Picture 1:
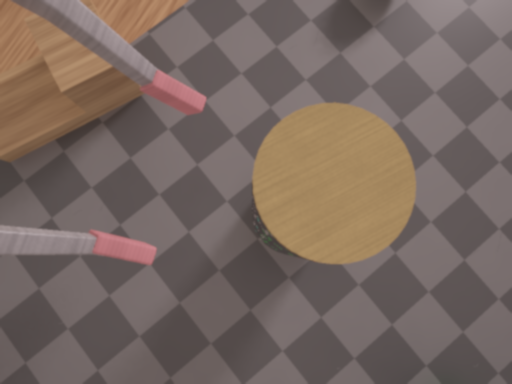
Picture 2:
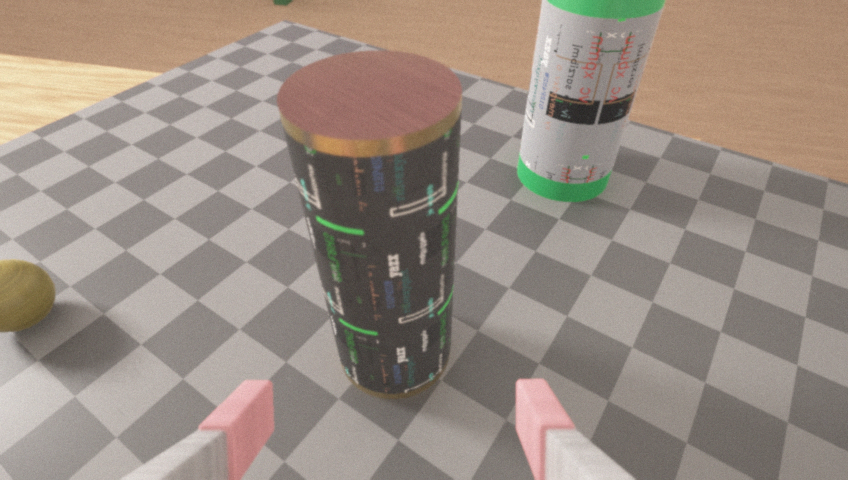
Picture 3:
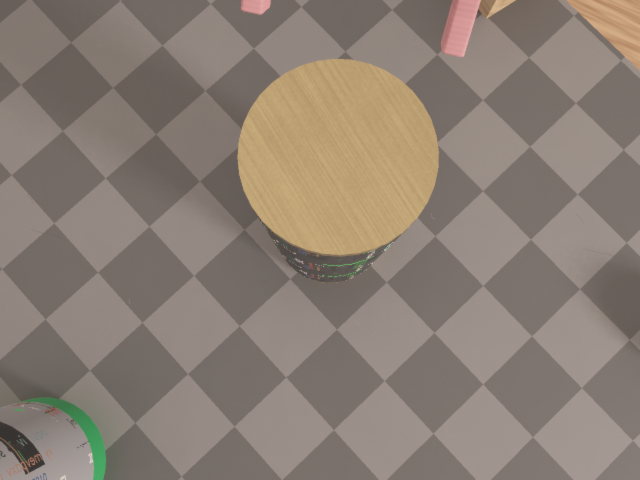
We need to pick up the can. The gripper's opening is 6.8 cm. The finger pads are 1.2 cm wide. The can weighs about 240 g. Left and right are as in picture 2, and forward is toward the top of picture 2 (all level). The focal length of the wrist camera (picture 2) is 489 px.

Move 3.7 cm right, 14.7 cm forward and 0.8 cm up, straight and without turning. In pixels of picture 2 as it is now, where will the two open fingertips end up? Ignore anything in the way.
(413, 110) and (554, 108)

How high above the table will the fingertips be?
8.1 cm

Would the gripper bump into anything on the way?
Yes.
